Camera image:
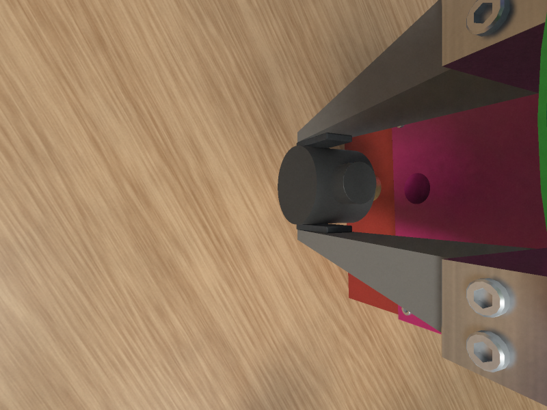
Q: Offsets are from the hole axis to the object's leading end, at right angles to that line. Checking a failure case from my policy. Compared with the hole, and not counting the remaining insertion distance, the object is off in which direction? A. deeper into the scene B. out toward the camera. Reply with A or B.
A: A
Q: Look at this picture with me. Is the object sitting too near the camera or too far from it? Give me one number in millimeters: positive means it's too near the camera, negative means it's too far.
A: -14.2 mm
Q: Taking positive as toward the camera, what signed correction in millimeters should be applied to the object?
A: +14.2 mm
